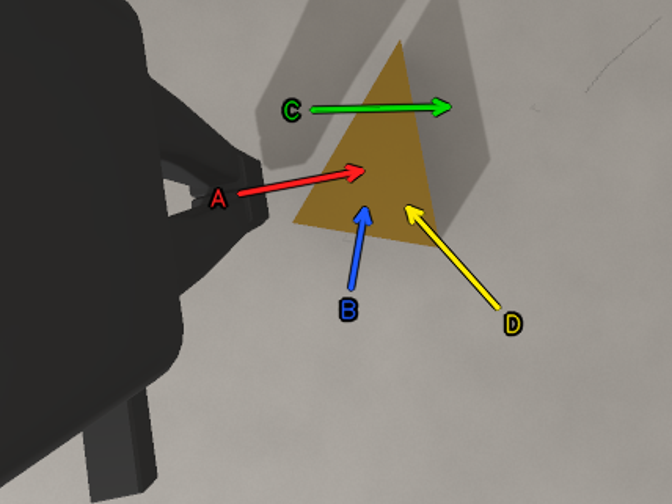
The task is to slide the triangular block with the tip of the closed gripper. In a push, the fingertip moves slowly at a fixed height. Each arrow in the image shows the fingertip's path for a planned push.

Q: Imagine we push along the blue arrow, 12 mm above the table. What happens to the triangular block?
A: It slides along with almost no turn.
